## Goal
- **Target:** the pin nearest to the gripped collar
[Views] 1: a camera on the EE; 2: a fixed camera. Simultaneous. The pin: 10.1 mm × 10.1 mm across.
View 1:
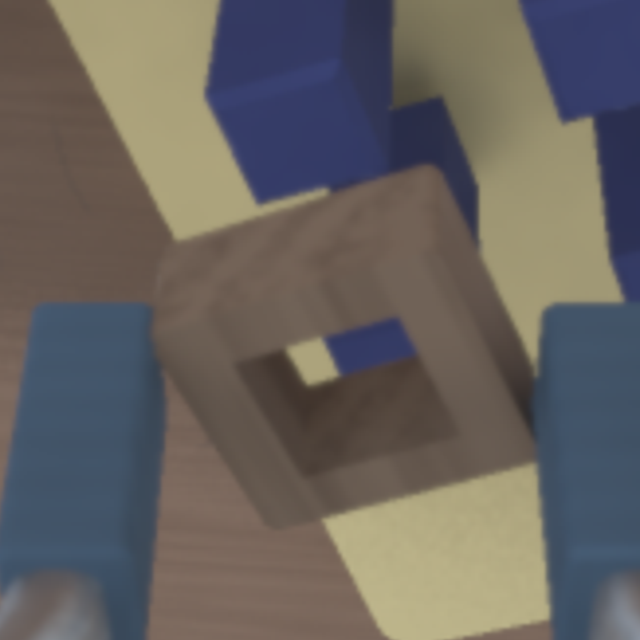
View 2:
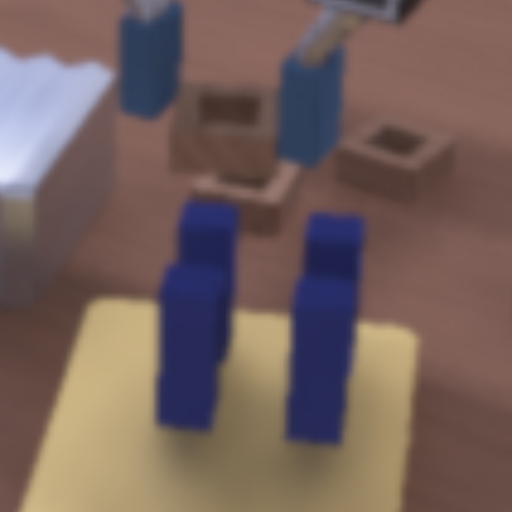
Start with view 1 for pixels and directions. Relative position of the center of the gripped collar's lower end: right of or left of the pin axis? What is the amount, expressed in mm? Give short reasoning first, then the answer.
Leading end at (351, 307), pin at (297, 141)
Gap along the axis ≈ 14.8 mm
Pushed straight on, it lands at (357, 169)
Its miss has a component of 62.3 px right
Scale that way ≈ 14.41 px/mm
Offset = 62.3 / 14.41 = 4.3 mm
Answer: right, 4.3 mm

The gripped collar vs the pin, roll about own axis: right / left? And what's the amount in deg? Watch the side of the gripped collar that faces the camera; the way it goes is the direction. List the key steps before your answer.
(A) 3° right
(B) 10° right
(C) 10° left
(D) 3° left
Across its leading end, its midline runs from (219, 346) to (488, 267)
Matched to the pin, that would run from (216, 341) to (490, 272)
So it's rolled about 3° left
Answer: D

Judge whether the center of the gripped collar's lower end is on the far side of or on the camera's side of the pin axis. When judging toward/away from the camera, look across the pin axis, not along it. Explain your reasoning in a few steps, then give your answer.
View 1: leading end at (351, 307), pin at (297, 141)
View 2: leading end at (226, 151), pin at (208, 213)
Let g be the gap along the axis, d the offset away from view 1's camera, and s the offset to the right in view 1
s ≈ 4.3 mm
In view 1 it looks 10.2 mm out along the axis: 0.59 g + 0.81 d - 0.02 s = 10.2
In view 2 it looks 11.0 mm out along the axis: 0.87 g - 0.42 d - 0.24 s = 11.0
Solving: g = 14.8 mm, d = 1.9 mm
Answer: far side

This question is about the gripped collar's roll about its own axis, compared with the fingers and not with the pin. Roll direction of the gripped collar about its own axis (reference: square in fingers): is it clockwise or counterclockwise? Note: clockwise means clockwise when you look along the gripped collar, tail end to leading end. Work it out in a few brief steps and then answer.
Across its leading end, its midline runs from (219, 346) to (488, 267)
Square in the fingers, that would run from (206, 305) to (496, 309)
So it's rolled about 22° counterclockwise
Answer: counterclockwise

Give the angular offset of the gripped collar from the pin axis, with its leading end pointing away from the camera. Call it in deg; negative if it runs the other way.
-1

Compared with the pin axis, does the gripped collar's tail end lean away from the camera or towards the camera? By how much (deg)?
away, 1°

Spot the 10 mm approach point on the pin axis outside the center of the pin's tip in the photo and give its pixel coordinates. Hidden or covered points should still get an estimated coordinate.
(289, 231)

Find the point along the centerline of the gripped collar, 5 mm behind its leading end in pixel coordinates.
(349, 361)

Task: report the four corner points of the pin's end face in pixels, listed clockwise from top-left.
(219, 110), (332, 78), (373, 172), (263, 201)

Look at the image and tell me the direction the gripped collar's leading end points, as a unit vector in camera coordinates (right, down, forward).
[0.02, -0.63, 0.77]

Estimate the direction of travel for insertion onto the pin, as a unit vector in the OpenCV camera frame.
[0.03, -0.62, 0.79]

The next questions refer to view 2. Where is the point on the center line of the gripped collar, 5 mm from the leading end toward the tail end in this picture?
(227, 125)

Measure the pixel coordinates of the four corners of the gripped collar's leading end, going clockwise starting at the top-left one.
(178, 122), (283, 129), (277, 181), (168, 173)

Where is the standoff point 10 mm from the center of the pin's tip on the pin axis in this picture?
(210, 164)

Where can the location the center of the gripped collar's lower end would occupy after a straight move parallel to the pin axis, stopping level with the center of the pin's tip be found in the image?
(223, 225)
